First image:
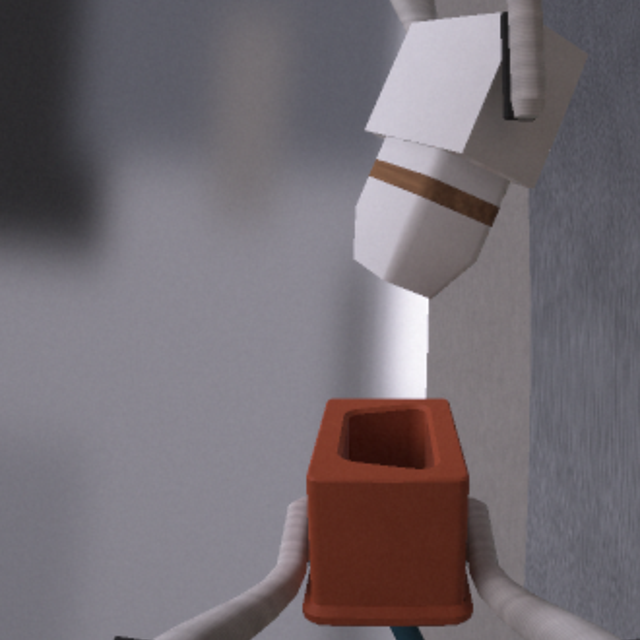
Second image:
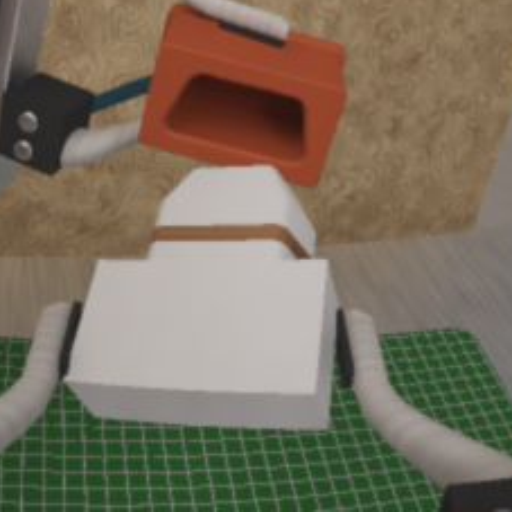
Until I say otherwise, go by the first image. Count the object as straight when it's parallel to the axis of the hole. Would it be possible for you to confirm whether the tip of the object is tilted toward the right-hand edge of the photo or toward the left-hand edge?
It is tilted toward the left-hand edge.
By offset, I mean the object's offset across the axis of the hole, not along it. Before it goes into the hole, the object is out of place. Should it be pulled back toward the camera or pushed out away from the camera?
Pulled back
